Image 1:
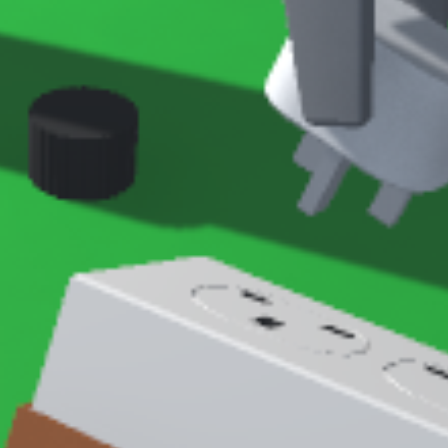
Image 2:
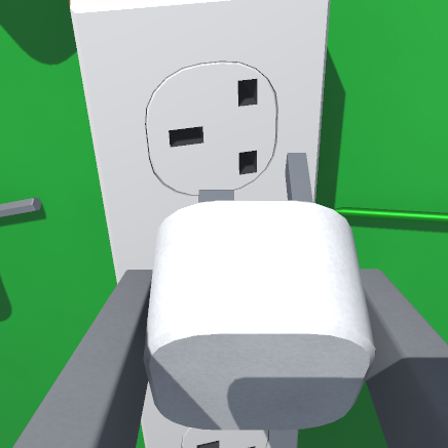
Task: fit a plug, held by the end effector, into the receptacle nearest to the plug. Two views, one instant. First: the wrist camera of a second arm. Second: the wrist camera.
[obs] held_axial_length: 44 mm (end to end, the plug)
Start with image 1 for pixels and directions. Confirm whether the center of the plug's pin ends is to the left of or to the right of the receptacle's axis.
right
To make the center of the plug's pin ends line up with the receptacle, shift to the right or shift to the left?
left
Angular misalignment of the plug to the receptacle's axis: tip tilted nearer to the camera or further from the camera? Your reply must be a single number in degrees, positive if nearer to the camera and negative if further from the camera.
-17
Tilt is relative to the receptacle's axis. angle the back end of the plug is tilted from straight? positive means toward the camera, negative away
+17°
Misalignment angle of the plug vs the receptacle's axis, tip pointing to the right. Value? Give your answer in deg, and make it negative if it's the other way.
-9
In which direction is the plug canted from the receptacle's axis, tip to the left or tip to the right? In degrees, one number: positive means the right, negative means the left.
-9
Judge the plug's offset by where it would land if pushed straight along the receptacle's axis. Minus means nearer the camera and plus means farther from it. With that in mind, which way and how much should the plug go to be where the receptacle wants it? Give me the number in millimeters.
-2.3 mm
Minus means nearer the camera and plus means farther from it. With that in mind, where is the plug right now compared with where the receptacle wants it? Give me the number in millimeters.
+2.3 mm
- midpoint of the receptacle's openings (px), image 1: (280, 318)
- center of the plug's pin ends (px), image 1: (325, 201)
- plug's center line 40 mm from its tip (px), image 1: (406, 50)
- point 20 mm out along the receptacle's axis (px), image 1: (307, 235)
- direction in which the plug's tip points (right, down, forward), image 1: [-0.43, 0.81, 0.39]
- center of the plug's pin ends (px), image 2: (249, 193)
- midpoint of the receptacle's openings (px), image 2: (213, 133)
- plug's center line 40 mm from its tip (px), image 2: (256, 367)
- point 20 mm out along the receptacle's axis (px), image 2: (229, 173)
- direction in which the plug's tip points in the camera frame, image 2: [0.00, -0.71, 0.70]
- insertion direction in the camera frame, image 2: [-0.22, -0.50, 0.84]
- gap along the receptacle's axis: 28.4 mm
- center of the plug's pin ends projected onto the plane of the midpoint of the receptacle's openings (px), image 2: (223, 134)
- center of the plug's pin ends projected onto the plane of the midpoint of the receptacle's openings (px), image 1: (288, 318)
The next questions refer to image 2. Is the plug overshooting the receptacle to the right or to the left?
right
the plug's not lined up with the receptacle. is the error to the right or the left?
to the right
